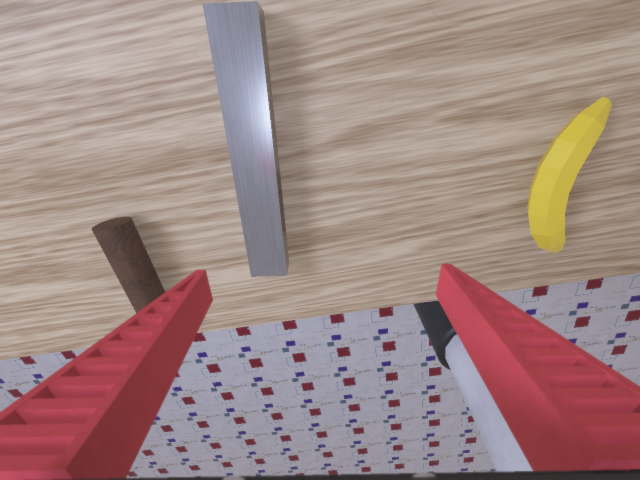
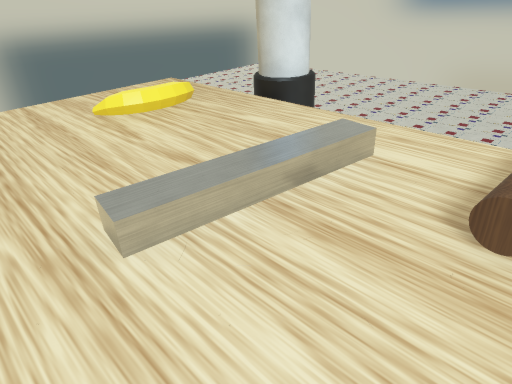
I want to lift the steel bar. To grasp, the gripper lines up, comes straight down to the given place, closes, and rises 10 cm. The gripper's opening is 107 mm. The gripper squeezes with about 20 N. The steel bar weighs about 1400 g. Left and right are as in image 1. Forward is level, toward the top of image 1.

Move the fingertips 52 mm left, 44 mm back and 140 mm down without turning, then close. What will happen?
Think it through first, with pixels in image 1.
Open fingertips: (213, 237) and (322, 234)
Their height above the table: 7 mm
Way in: clear.
The fingers overlap it by 17 mm from their tips.
Width at the pads: 35 mm
Once gripped, the pads press on it head-on.
Weight: about 1400 g
Center of mass: (256, 164), 70 mm horizontally from the middle of where it's gripped
That's more twist than the pads can resist.
Answer: It swings in the fingers, since they grip too far from its center of mass.
